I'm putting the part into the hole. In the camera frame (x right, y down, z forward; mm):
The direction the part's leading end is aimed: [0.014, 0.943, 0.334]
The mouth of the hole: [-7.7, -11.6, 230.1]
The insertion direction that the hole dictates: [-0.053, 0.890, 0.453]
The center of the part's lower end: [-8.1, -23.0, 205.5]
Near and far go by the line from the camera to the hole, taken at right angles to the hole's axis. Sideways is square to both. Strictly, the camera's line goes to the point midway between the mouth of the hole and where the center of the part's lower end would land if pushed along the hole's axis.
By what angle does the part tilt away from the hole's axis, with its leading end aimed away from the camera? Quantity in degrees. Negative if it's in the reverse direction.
-8
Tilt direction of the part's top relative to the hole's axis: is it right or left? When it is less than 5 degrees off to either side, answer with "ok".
ok
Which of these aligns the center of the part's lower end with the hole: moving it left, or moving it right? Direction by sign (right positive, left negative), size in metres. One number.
0.002
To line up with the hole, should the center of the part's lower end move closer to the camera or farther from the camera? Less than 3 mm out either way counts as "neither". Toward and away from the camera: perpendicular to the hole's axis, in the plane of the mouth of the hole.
Farther
